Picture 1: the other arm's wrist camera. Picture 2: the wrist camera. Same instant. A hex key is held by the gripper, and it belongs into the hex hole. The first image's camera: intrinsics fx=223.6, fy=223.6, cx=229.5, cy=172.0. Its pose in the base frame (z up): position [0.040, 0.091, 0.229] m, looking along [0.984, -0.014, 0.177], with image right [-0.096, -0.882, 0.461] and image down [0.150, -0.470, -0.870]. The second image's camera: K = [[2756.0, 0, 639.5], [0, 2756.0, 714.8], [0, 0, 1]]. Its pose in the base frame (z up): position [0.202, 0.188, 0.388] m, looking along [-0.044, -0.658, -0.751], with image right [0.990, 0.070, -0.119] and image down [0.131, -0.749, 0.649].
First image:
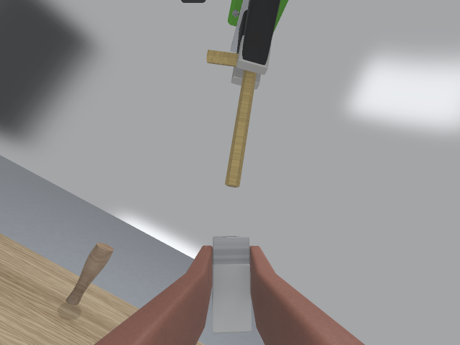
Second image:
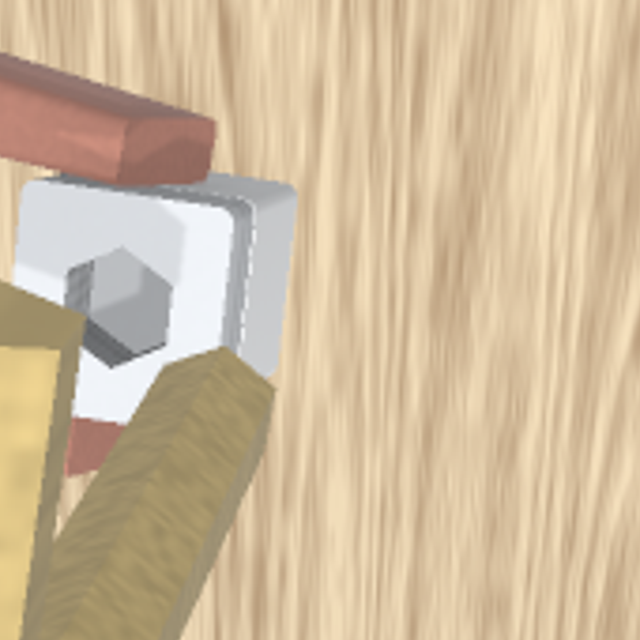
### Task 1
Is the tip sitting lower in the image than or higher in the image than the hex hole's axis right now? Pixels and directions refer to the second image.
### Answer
lower

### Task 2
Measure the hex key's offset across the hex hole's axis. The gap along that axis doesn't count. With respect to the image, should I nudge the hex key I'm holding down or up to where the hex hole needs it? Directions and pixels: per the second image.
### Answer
up

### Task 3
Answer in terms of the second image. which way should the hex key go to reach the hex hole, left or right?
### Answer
left

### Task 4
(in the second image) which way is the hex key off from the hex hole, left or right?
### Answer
right

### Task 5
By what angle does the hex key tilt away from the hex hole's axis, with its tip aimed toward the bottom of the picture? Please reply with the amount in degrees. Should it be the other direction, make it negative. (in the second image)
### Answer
-9.6

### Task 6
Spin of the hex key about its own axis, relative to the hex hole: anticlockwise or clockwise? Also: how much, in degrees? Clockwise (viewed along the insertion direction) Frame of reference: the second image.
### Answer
clockwise, 4.0°
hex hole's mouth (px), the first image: (230, 236)
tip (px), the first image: (232, 186)
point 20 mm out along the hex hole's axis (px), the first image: (229, 195)
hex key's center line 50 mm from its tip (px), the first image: (244, 106)
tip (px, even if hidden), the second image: (216, 404)
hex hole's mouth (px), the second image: (116, 308)
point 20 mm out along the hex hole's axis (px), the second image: (59, 336)
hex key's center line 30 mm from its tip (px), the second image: (130, 565)
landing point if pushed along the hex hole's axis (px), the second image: (271, 359)
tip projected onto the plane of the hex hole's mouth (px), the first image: (232, 235)

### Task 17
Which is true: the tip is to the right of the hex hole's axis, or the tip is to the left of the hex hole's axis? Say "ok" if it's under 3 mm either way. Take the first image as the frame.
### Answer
ok

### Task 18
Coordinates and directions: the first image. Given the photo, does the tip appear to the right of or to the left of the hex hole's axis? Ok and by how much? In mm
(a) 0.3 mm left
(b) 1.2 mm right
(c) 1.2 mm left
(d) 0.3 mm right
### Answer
b
